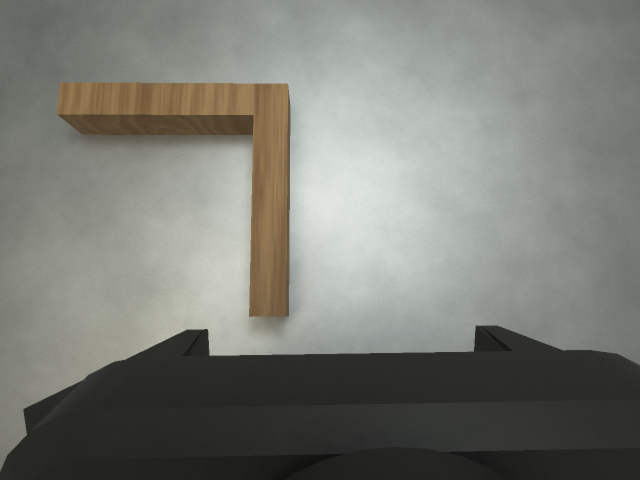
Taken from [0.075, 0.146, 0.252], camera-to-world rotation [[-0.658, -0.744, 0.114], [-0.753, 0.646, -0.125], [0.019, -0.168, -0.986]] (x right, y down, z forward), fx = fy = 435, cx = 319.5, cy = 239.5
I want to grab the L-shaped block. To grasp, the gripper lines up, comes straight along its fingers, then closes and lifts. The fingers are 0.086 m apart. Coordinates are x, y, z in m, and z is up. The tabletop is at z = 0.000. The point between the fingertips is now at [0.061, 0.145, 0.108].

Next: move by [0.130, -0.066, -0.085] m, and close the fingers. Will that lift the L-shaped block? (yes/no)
no

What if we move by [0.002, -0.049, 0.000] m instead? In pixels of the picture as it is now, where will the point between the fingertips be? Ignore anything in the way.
[446, 242]

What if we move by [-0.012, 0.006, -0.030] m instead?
[345, 372]
